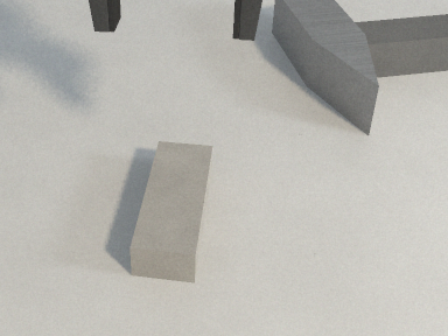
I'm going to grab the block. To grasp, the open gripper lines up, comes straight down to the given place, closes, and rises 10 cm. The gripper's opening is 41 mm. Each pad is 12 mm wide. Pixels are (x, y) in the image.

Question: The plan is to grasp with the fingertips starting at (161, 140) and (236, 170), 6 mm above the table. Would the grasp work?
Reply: No
